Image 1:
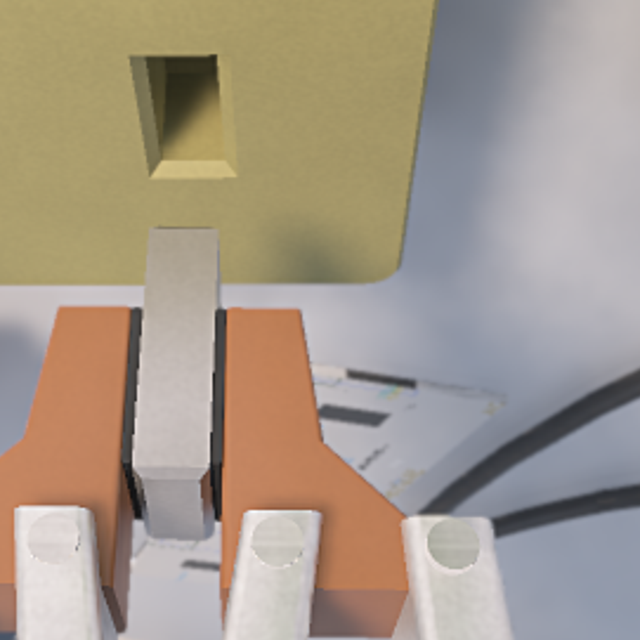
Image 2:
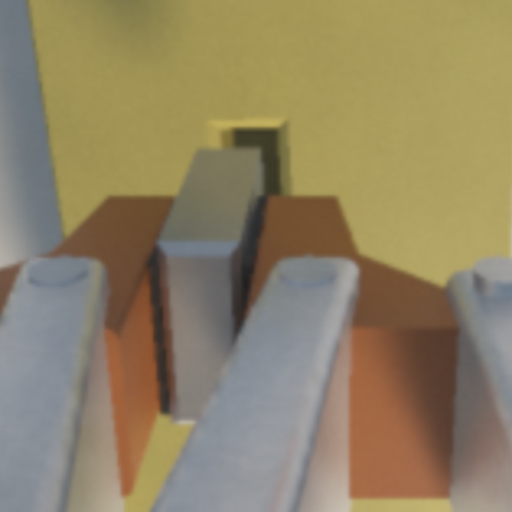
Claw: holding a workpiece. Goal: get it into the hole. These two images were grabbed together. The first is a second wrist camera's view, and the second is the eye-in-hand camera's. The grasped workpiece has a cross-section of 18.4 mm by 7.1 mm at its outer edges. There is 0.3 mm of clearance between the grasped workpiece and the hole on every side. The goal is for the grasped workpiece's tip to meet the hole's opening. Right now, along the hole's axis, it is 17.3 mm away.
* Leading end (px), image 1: (187, 269)
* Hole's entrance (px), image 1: (186, 120)
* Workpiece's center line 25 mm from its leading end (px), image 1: (176, 485)
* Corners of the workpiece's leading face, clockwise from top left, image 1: (158, 226), (210, 226), (214, 307), (167, 306)
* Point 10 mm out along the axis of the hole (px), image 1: (183, 193)
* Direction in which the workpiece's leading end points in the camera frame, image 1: [0.03, -0.86, 0.50]
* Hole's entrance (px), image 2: (252, 198)
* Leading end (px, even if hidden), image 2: (233, 221)
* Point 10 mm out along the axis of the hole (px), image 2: (245, 227)
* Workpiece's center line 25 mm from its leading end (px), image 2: (206, 326)
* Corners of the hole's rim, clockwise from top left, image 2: (218, 131), (277, 129), (285, 262), (229, 264)
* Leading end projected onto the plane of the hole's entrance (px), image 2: (246, 171)
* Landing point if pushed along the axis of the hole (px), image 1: (193, 141)
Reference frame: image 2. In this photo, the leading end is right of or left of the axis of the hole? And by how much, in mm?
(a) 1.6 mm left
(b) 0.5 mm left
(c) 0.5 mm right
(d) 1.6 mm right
a
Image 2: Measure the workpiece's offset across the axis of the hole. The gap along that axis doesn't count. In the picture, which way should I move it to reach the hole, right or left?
right
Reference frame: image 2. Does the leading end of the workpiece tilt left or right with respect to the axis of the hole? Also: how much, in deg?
0°
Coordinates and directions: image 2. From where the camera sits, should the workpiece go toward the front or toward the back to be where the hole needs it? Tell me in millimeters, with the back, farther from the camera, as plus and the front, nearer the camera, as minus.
+3.5 mm
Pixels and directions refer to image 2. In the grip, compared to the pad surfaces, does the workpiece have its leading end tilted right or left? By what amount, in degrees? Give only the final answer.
0°
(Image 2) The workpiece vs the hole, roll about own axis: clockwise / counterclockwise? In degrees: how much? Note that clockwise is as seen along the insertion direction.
Clockwise, 2°
